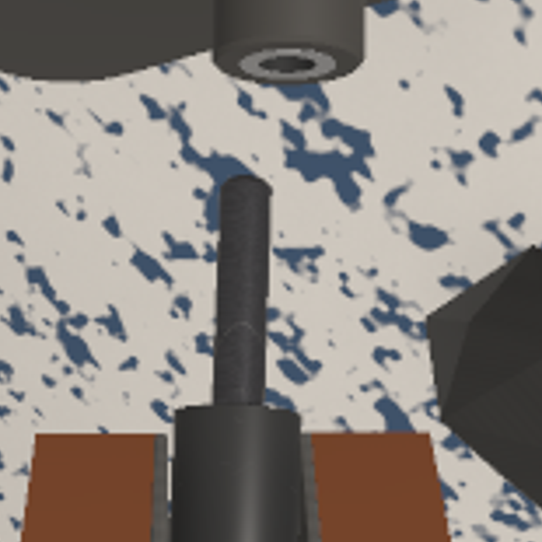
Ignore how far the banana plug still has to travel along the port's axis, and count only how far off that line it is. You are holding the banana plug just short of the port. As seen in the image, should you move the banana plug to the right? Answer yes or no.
Yes
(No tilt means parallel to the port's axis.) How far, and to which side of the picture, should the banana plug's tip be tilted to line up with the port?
2° to the left
